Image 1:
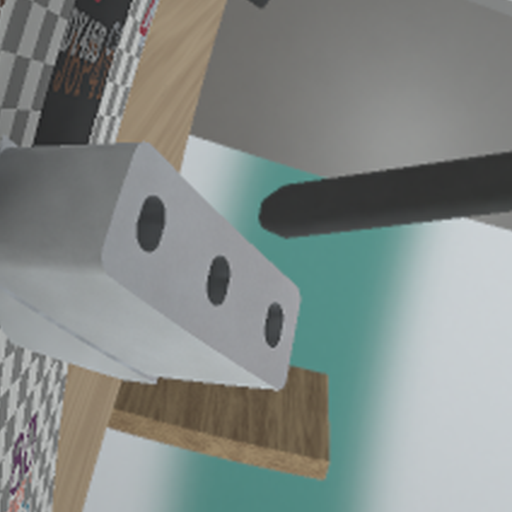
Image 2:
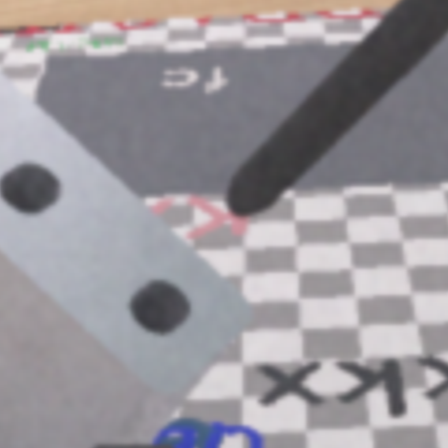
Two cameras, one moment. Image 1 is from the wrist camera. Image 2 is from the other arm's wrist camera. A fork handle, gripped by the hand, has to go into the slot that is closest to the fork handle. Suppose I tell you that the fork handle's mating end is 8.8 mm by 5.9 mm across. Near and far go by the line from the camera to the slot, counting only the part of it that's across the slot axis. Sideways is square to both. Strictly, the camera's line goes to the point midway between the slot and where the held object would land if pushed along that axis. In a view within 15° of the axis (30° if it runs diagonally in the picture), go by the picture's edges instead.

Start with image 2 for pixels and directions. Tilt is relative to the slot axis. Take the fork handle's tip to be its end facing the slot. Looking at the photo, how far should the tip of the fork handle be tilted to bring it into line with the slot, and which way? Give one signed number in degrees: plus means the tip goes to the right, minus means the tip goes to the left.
5.9°
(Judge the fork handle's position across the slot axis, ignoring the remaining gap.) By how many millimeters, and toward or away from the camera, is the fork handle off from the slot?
2 mm toward the camera.
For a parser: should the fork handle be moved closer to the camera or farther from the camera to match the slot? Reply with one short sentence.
It should be moved farther from the camera.
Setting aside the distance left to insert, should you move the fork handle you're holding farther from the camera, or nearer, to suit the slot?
Farther
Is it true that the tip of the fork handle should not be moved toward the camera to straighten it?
No
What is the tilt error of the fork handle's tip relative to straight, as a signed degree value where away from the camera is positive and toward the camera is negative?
+4.0°
